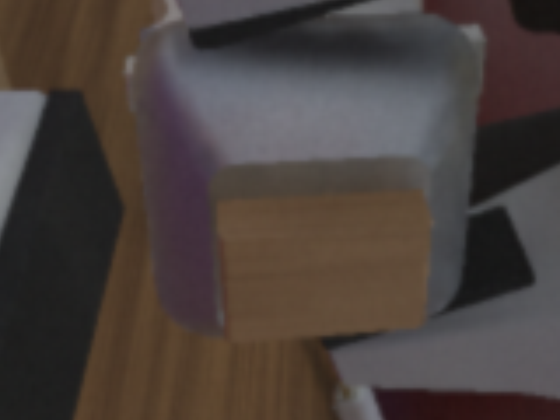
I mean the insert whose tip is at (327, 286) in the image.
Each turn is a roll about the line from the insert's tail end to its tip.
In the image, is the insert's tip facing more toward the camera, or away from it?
toward

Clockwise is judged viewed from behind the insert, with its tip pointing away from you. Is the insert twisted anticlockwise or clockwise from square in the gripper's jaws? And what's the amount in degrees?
anticlockwise, 17°

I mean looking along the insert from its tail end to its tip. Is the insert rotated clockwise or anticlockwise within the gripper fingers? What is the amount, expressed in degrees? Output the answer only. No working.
anticlockwise, 17°

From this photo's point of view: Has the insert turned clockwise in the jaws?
yes

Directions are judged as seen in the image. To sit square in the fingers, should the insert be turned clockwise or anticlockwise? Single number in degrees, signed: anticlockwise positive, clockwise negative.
17
